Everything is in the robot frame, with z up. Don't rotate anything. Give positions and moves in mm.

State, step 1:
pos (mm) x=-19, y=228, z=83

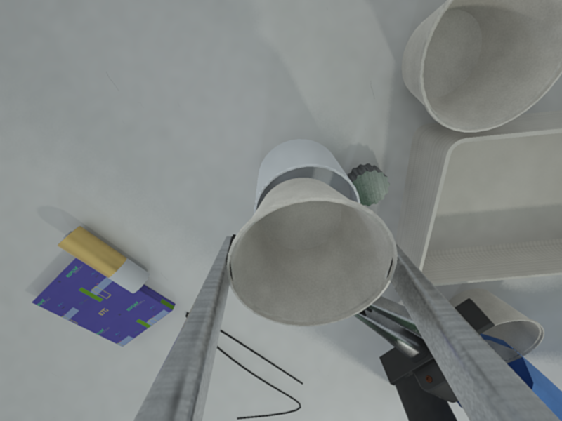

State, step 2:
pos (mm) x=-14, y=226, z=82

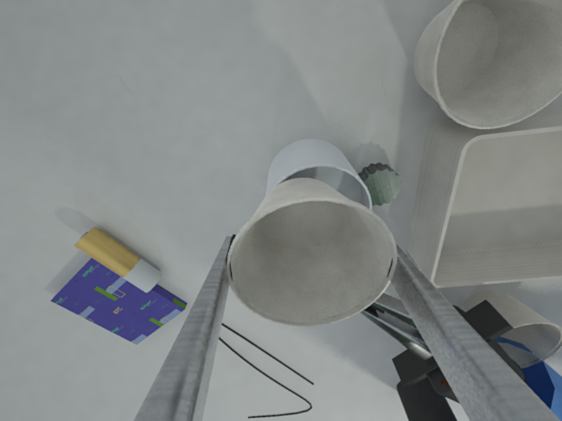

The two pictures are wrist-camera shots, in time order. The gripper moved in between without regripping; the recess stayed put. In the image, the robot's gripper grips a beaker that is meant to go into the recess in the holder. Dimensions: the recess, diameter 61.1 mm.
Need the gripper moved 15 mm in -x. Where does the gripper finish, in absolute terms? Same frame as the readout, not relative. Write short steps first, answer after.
Now at x=-14, y=226, z=82
Move by x=-15, y=0, z=0
x: -14 - 15 = -29
y: 226 + 0 = 226
z: 82 + 0 = 82
Answer: x=-29, y=226, z=82
